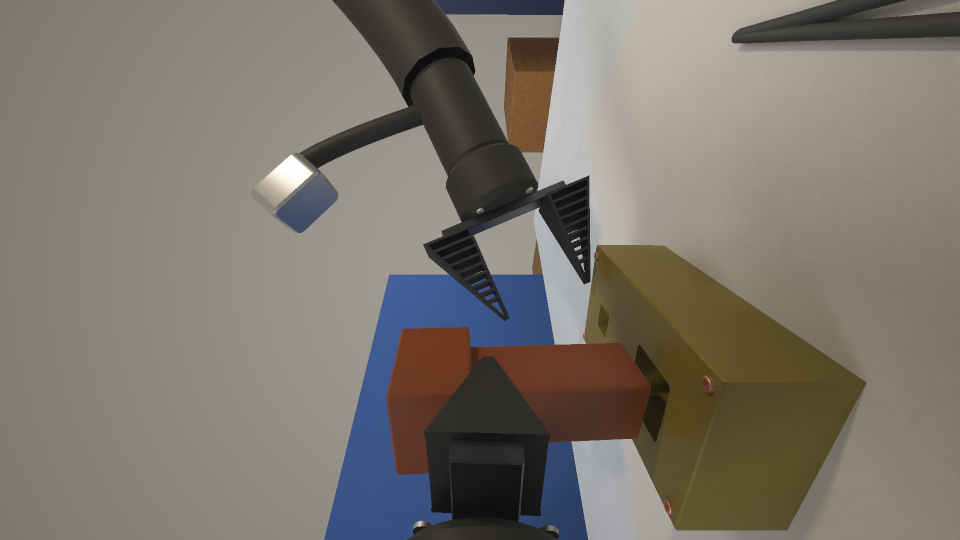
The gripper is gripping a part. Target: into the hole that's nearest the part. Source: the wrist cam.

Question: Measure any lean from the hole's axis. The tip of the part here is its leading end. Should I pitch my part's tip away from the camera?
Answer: No.
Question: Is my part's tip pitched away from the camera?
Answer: Yes.
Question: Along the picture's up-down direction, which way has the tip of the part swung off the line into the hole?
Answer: Upward
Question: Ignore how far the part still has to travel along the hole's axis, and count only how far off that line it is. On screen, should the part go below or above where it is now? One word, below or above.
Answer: below
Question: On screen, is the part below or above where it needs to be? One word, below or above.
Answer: above
